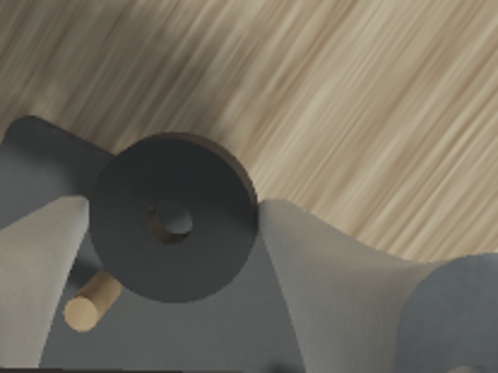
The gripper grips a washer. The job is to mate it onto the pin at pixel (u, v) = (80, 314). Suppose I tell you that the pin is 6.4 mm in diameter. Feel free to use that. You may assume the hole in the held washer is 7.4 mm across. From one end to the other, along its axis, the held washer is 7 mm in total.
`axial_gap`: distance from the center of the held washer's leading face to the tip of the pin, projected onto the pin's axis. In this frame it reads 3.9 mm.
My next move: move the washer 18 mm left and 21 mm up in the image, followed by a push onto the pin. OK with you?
No. That move goes the wrong way. Move the washer 18 mm left and 21 mm down in the image. Then slide it straight on.
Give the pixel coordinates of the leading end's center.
(177, 212)
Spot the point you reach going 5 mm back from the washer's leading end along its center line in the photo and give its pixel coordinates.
(171, 219)
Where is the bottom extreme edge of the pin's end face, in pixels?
(81, 331)
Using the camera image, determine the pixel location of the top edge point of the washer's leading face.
(178, 131)
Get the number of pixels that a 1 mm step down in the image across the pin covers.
5.3
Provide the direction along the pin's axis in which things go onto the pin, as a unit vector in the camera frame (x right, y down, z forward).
[0.22, -0.19, 0.96]
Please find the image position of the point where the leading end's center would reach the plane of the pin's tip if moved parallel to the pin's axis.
(181, 207)
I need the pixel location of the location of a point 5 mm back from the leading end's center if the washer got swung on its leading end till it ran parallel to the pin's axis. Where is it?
(172, 218)
